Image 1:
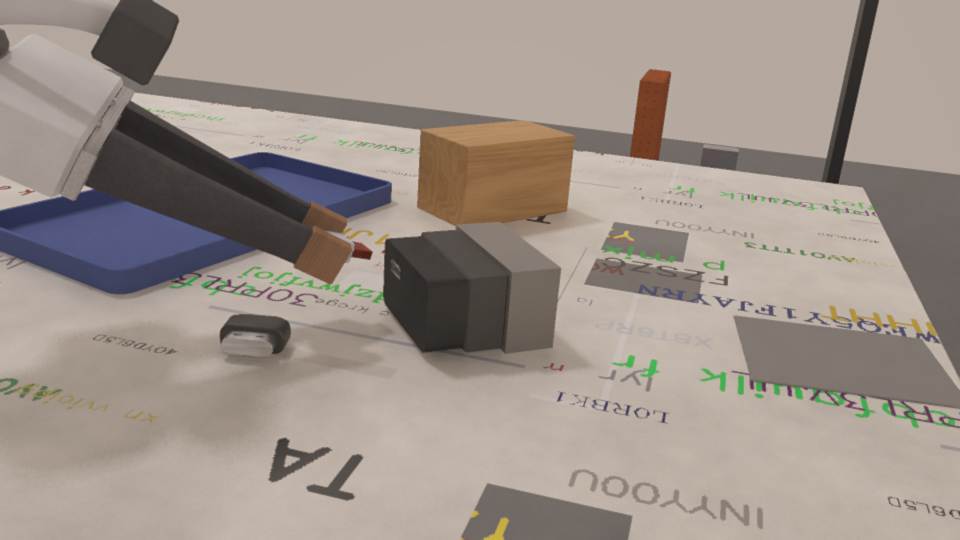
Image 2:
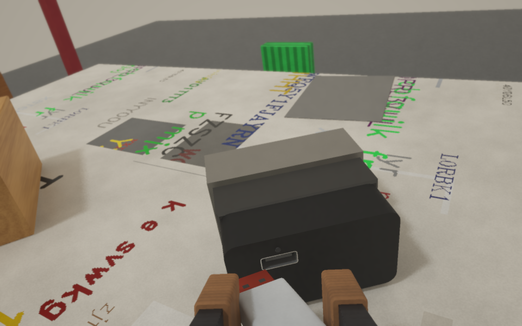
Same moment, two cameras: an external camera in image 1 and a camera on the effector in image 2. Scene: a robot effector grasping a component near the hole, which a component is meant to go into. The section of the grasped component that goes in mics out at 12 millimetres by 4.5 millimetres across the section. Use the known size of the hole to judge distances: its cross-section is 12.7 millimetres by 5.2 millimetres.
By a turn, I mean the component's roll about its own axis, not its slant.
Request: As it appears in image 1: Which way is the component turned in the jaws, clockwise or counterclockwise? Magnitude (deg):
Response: counterclockwise, 7 degrees
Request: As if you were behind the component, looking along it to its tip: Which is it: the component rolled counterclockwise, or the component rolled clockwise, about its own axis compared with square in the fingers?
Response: counterclockwise
